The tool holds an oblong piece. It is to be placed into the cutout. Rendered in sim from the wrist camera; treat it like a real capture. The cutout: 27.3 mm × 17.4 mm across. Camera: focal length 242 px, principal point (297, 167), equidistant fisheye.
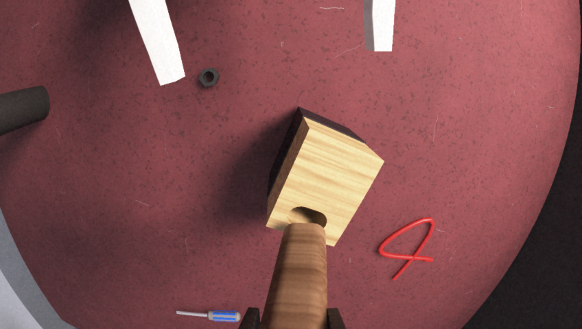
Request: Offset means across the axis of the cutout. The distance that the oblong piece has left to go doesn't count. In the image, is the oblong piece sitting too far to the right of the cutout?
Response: No
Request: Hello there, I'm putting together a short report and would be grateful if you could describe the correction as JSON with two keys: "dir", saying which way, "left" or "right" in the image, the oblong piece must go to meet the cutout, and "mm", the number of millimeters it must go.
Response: {"dir": "right", "mm": 3}
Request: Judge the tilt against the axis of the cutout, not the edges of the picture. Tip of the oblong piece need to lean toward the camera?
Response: Yes
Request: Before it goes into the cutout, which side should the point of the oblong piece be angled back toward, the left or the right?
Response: It should be angled back toward the left.
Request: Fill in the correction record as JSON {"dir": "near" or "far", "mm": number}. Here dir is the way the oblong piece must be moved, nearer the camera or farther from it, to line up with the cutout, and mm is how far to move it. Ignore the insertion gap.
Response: {"dir": "near", "mm": 3}
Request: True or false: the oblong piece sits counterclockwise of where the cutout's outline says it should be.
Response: True.
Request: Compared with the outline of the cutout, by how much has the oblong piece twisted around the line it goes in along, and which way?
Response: Anticlockwise, 24°.
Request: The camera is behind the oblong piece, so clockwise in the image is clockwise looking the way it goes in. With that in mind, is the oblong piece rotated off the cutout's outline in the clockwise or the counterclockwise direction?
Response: It's rotated off in the counterclockwise direction.
